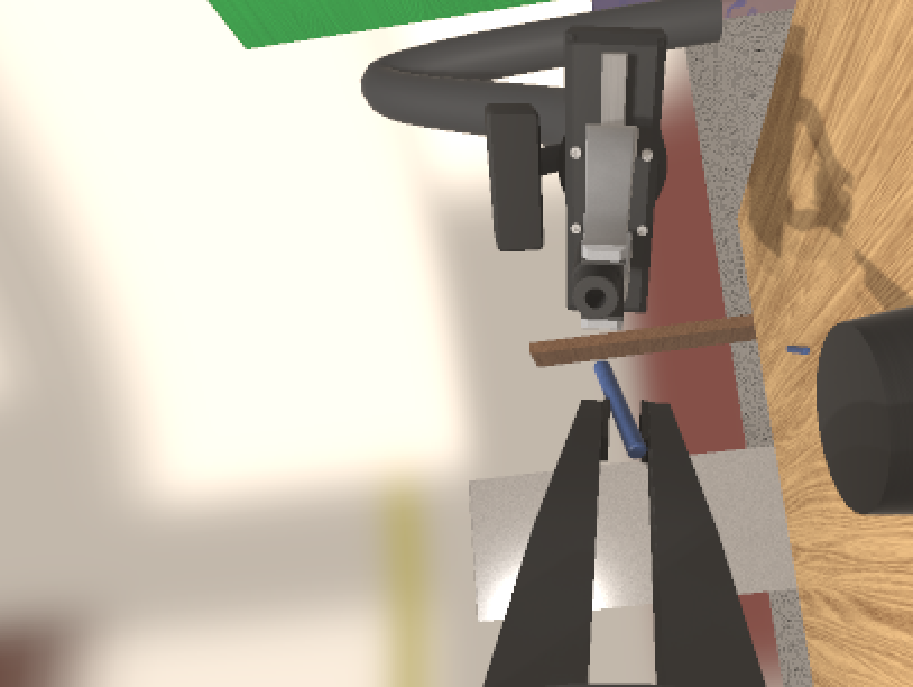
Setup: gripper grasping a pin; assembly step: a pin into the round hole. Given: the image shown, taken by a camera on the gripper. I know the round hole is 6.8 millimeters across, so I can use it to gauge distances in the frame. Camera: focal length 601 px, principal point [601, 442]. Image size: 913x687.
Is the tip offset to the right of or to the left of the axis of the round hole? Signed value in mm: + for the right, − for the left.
4
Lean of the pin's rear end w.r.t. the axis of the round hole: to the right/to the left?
Right
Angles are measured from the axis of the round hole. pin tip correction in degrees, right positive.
14
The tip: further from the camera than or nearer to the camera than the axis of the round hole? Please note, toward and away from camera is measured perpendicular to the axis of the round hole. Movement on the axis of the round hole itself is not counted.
Further
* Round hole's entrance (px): [595, 298]
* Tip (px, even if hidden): [601, 366]
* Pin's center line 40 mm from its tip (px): [635, 447]
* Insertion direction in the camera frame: [0.03, -0.61, 0.79]
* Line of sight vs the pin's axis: 33°
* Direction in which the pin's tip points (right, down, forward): [-0.21, -0.61, 0.76]
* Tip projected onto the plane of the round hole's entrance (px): [603, 339]
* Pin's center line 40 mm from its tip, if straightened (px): [596, 446]
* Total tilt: 14°
